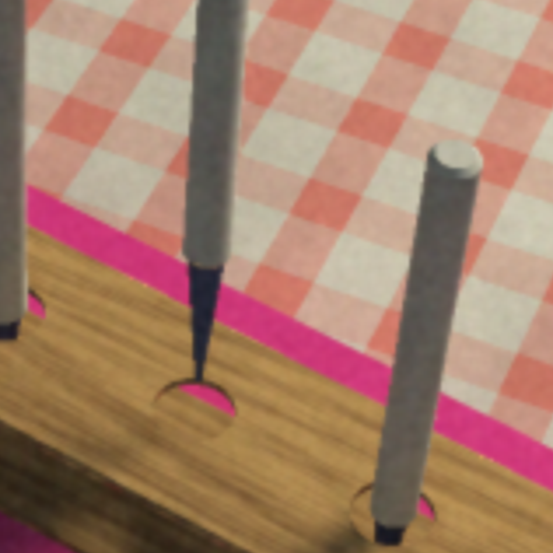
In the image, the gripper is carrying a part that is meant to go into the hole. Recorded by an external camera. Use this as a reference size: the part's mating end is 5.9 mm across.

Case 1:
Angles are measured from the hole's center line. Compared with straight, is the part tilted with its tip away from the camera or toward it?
It's tilted with its tip toward the camera.
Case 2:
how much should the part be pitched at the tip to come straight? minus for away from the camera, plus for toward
-18°
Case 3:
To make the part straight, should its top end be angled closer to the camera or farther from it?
It should be angled closer to the camera.
